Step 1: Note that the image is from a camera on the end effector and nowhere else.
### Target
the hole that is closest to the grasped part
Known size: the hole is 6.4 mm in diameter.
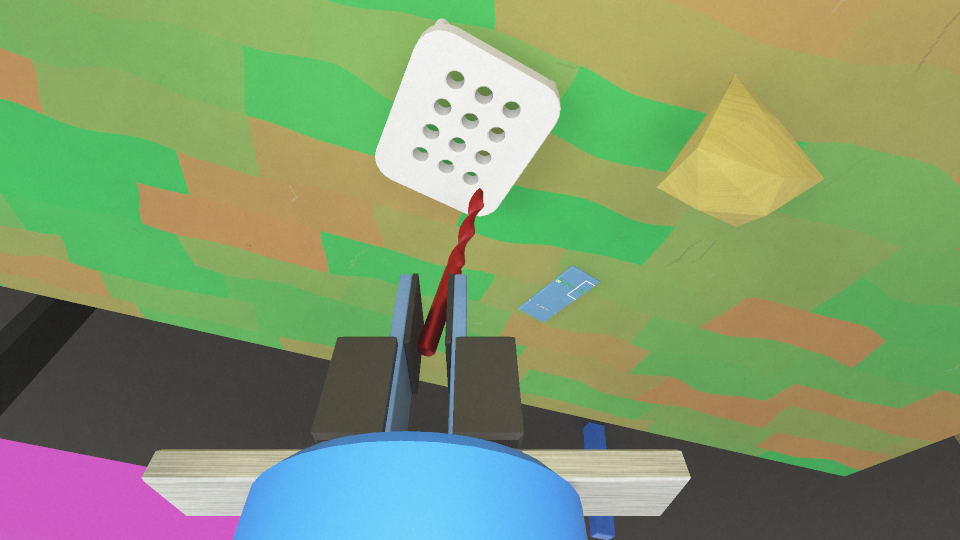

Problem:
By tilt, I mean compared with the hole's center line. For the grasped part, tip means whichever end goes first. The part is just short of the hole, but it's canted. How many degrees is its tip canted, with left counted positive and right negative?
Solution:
-6.7°

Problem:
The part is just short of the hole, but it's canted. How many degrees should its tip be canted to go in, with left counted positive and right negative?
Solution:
+6.7°

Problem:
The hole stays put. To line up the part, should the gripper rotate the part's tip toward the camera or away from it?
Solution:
Rotate the tip 4.7° away from the camera.

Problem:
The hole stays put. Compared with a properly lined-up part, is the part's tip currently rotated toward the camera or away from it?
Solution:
The tip is rotated 4.7° toward the camera.

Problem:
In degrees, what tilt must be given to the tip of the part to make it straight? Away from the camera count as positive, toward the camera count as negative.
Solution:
+4.7°

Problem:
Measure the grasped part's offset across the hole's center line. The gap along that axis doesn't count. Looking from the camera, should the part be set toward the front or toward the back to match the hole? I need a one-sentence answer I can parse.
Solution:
It should be set toward the front.

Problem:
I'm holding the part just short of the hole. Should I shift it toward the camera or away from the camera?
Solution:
I should shift it toward the camera.

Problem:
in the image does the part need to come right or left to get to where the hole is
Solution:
left

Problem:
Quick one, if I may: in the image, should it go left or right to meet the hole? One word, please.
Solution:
left

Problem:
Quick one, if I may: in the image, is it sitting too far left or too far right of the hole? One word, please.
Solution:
right
